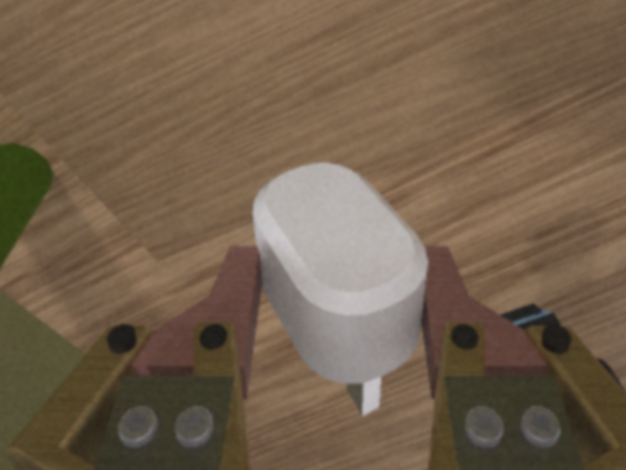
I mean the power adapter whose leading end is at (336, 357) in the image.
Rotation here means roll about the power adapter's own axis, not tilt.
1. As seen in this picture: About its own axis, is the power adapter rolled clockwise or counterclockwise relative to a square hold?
Counterclockwise
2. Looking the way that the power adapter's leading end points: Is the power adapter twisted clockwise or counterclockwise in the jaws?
Counterclockwise
